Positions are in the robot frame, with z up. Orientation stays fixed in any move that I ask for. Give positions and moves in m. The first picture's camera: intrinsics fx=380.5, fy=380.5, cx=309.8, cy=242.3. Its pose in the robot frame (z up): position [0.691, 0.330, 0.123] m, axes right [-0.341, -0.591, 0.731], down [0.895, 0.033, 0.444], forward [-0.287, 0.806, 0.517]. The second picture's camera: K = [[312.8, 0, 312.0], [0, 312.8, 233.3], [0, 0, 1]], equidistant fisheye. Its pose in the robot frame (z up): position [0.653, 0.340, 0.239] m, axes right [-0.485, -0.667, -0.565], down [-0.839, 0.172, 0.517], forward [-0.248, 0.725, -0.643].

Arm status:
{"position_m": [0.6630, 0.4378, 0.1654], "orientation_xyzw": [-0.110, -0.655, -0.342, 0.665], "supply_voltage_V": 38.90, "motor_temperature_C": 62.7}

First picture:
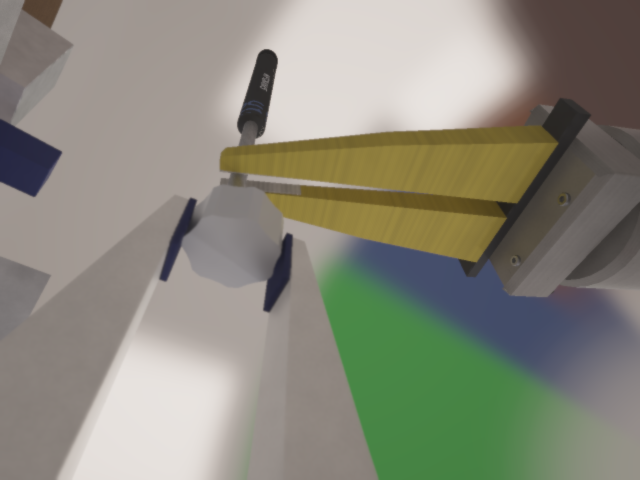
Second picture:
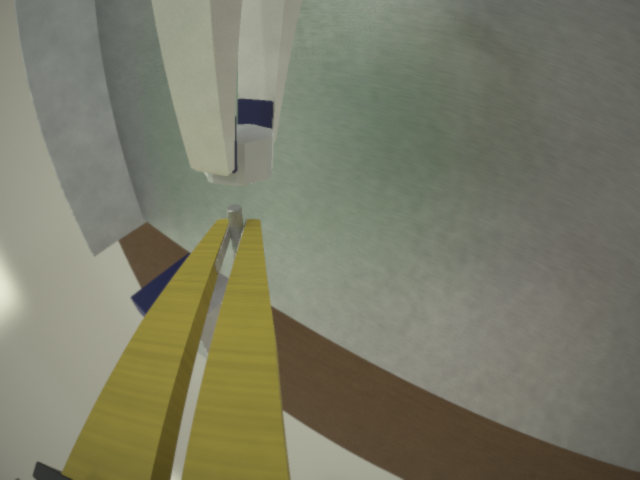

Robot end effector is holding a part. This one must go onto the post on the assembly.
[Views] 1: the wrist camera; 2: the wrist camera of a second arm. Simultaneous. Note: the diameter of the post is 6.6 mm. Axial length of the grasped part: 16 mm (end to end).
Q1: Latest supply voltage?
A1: 38.90 V
